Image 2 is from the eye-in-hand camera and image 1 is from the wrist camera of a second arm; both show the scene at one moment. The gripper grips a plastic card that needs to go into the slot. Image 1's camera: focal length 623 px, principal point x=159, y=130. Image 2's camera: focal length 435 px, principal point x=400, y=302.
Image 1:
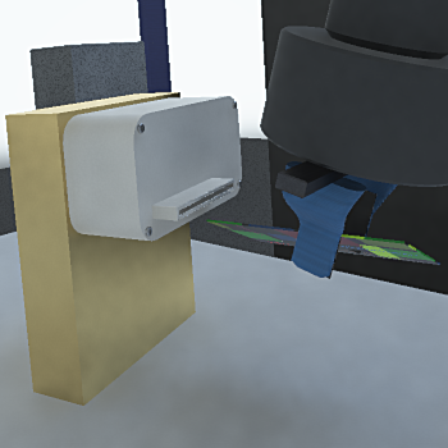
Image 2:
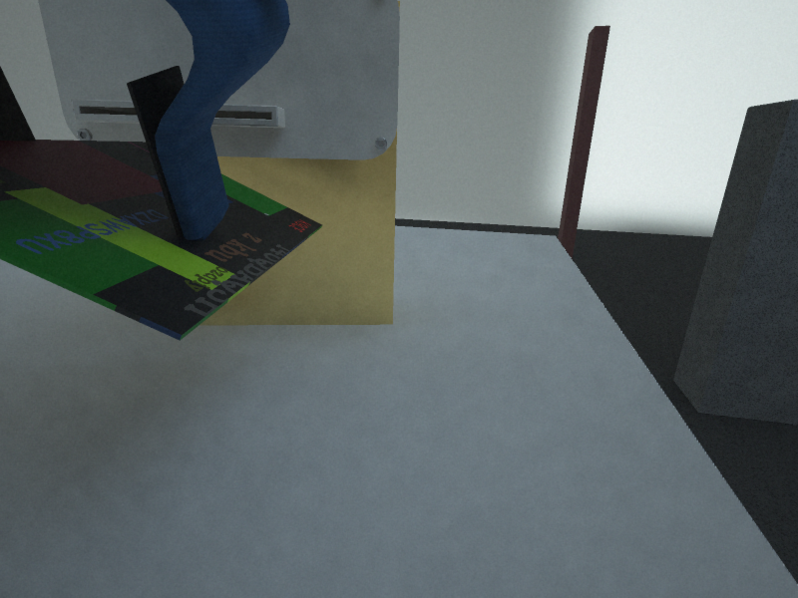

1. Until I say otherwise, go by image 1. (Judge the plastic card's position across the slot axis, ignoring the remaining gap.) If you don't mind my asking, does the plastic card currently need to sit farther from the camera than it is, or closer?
closer

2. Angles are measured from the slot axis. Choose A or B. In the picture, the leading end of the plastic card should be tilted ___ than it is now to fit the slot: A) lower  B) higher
A

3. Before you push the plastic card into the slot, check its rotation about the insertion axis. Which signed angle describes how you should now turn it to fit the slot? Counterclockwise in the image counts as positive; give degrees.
+26°

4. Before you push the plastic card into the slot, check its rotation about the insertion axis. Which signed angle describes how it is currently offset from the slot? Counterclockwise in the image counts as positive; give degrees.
-26°

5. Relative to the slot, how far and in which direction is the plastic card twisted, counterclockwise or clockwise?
It's twisted 26° clockwise.

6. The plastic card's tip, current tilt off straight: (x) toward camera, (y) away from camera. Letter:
y

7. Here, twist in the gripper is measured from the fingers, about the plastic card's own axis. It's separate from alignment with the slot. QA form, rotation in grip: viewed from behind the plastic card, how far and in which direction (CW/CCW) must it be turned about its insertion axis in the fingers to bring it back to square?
26° CCW

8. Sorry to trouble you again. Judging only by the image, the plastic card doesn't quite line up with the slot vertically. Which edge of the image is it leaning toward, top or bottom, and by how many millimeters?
Bottom, 14.5 mm
